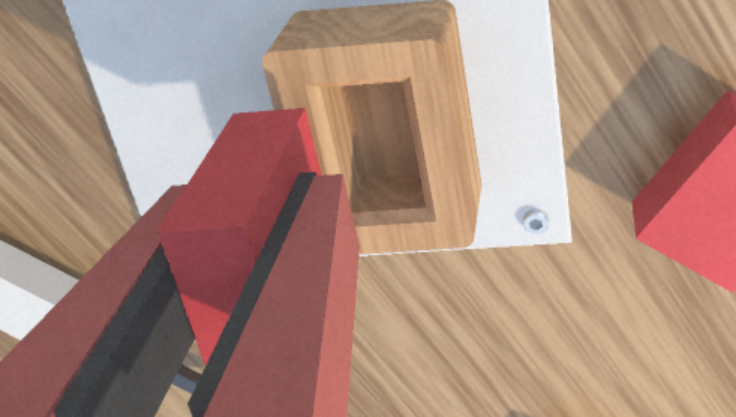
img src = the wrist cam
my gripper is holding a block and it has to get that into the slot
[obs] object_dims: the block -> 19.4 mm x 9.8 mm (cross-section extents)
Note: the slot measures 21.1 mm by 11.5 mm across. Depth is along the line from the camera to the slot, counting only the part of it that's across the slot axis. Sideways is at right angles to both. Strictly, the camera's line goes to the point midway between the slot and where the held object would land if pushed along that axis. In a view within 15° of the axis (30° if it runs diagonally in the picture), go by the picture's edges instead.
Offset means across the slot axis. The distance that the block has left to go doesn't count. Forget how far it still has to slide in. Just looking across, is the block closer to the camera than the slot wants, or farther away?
farther away
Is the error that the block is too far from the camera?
Yes
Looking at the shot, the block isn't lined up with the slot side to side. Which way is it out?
Left
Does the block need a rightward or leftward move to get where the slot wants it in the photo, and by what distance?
Rightward, 10.2 mm
